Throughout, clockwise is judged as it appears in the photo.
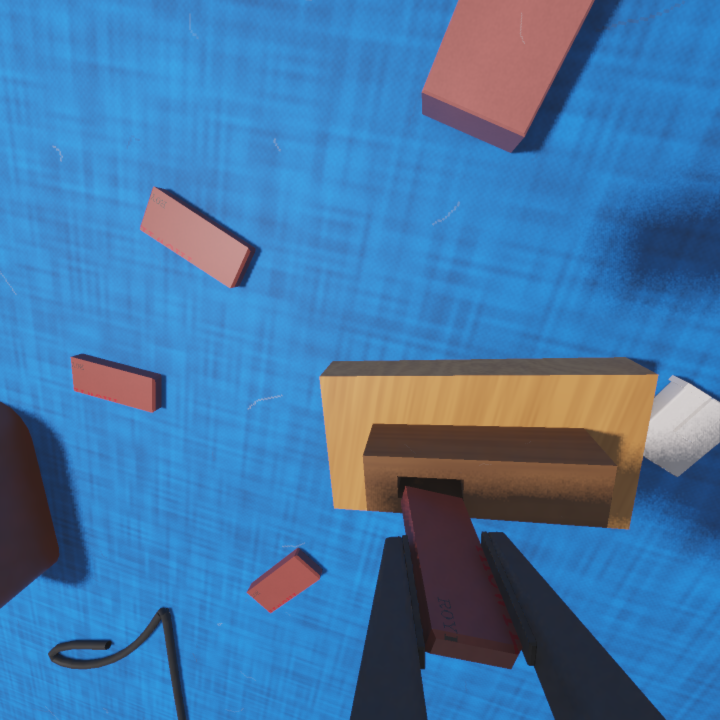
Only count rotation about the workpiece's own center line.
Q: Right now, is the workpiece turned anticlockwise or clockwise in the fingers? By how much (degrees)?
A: 18° clockwise
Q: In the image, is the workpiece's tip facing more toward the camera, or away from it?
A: away
